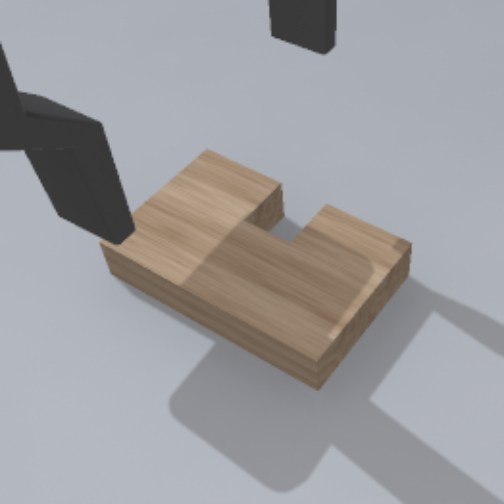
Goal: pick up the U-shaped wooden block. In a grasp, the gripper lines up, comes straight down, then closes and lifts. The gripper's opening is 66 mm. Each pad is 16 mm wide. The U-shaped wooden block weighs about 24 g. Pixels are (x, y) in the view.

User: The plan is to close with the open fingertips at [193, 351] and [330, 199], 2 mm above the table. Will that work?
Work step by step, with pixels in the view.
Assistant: Way in: clear.
The fingers overlap it by 11 mm from their tips.
Width at the pads: 44 mm
Once gripped, the pads press on it head-on.
Weight: about 24 g
Center of mass: [254, 261], 5 mm horizontally from the middle of where it's gripped
The pads can hold that.
Answer: Yes
